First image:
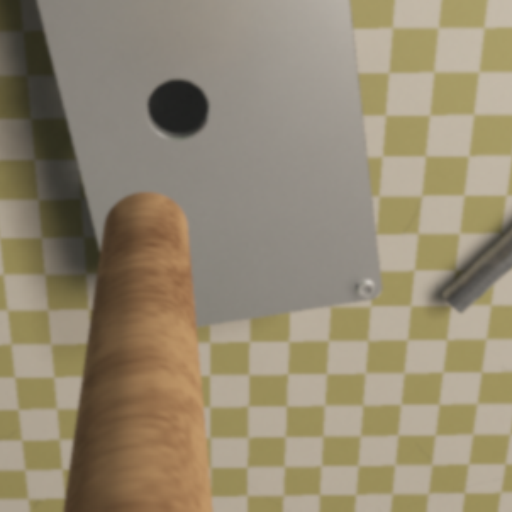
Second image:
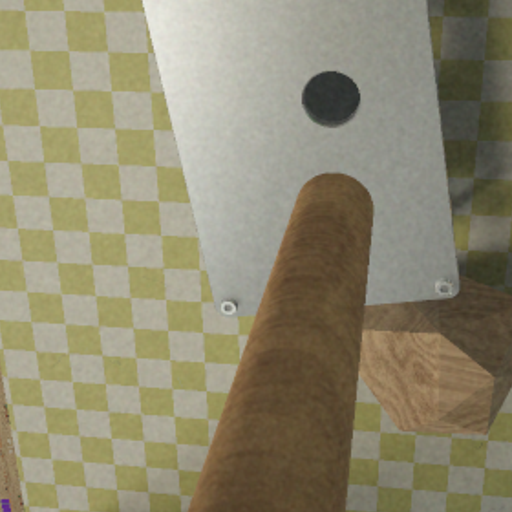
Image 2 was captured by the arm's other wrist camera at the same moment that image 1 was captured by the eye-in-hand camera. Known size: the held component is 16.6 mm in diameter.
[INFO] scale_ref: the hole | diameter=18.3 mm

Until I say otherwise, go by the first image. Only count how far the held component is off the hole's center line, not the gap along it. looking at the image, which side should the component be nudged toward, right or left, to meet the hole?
right
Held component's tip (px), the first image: x=146, y=230
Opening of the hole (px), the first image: x=177, y=109
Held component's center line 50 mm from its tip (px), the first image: x=141, y=415
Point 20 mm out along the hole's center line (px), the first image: x=175, y=133
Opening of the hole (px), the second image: x=331, y=99
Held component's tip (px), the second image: x=334, y=208
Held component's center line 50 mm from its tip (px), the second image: x=299, y=370
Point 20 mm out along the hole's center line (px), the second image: x=328, y=120
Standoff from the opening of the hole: 74 mm
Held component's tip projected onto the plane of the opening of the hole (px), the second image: x=344, y=99
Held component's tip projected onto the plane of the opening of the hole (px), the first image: x=164, y=109
